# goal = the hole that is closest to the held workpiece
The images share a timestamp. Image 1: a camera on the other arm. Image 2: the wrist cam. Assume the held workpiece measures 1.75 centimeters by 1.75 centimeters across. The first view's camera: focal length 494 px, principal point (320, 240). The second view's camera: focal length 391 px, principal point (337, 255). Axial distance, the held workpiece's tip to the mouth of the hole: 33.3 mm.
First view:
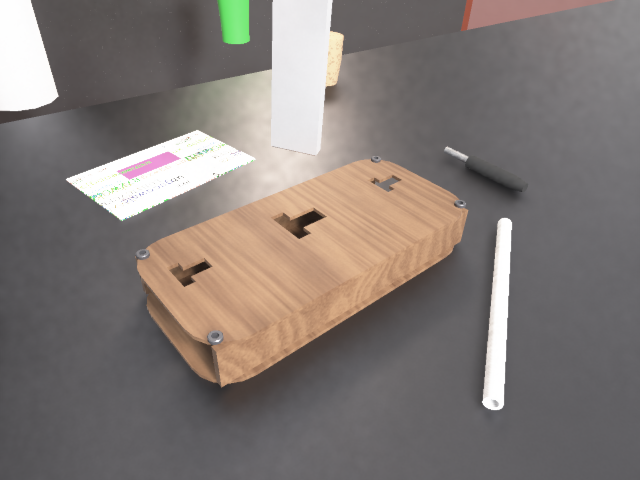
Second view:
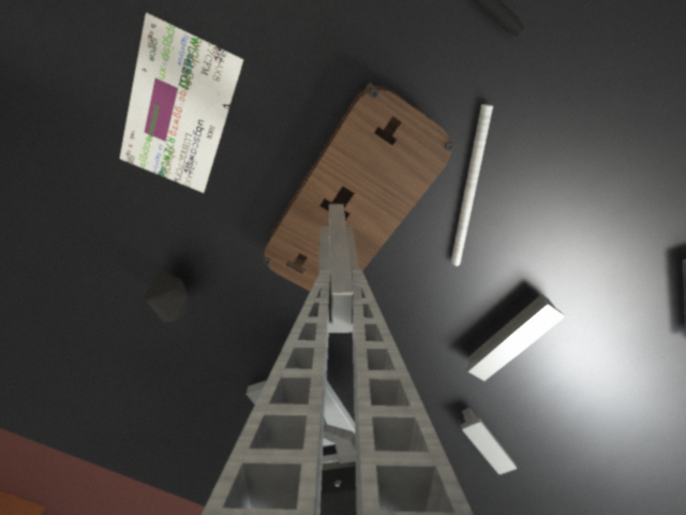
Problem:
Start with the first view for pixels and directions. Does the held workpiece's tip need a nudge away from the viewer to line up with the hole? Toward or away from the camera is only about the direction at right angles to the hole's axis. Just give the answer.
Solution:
No
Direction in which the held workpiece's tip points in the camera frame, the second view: [-0.03, -0.49, 0.87]
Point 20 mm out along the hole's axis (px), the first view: (303, 177)
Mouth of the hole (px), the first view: (302, 219)
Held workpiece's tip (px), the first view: (301, 141)
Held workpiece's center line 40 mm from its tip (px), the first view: (307, 31)
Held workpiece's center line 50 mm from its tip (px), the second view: (339, 268)
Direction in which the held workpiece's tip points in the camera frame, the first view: [-0.07, 0.78, 0.62]
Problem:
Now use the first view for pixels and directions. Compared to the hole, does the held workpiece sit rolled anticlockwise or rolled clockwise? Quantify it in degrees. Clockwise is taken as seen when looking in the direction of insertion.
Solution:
Anticlockwise, 32°
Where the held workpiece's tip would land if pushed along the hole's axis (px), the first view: (300, 214)
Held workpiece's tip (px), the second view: (336, 219)
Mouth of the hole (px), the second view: (340, 201)
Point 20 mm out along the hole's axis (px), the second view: (340, 215)
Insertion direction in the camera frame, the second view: [0.02, -0.49, 0.87]
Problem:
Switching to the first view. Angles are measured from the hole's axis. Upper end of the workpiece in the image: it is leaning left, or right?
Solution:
right
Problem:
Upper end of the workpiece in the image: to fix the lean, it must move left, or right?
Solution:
left
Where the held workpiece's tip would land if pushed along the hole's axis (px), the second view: (337, 196)
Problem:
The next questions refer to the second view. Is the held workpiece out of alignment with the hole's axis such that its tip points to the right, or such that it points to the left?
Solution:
Left
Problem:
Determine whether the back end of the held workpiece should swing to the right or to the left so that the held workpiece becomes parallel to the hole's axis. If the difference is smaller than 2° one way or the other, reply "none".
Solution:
Left
